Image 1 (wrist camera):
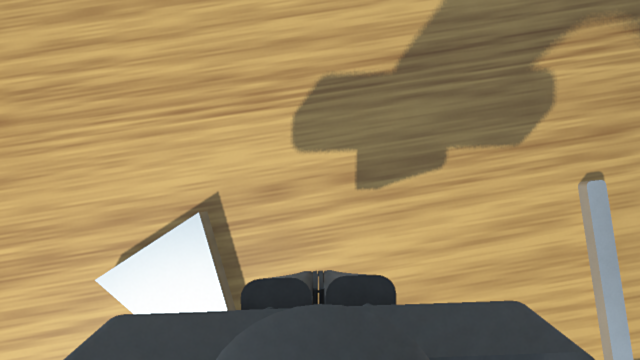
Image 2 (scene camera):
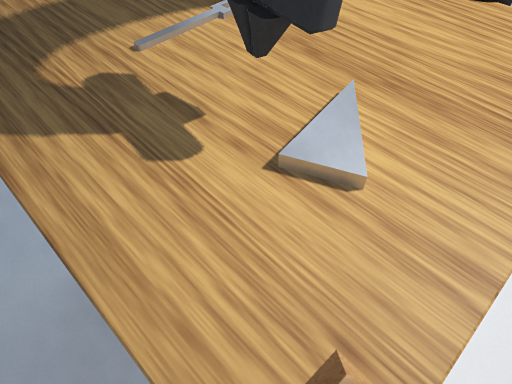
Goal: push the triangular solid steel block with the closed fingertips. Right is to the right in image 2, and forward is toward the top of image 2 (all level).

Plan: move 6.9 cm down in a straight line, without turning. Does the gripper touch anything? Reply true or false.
true
